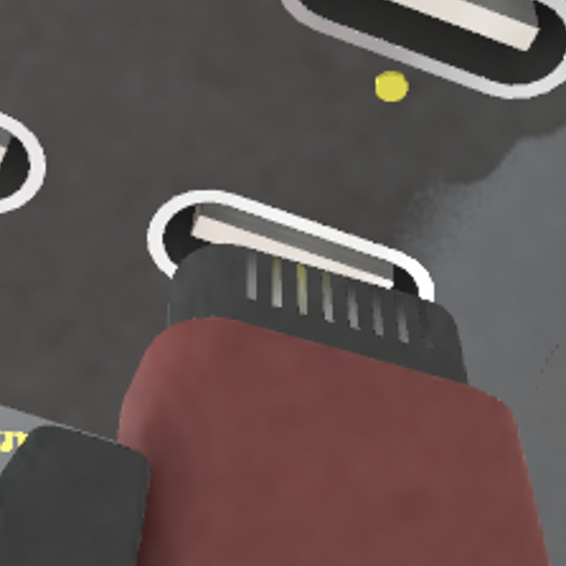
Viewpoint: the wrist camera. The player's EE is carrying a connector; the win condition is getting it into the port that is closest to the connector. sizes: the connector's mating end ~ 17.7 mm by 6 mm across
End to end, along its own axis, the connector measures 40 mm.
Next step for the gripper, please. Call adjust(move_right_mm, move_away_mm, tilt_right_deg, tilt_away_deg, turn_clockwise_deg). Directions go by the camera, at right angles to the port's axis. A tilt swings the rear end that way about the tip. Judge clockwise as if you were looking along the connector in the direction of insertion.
adjust(-1.7, 6.2, -5, 4, 0)

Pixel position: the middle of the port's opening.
[292, 268]

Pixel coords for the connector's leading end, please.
[316, 310]

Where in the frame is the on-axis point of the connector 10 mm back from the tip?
[326, 467]

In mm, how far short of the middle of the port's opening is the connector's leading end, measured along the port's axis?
8.8 mm

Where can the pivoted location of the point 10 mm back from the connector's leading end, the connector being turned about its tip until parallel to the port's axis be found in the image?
[307, 478]

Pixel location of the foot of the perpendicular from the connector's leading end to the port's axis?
[282, 387]

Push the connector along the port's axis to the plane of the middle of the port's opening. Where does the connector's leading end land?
[322, 196]
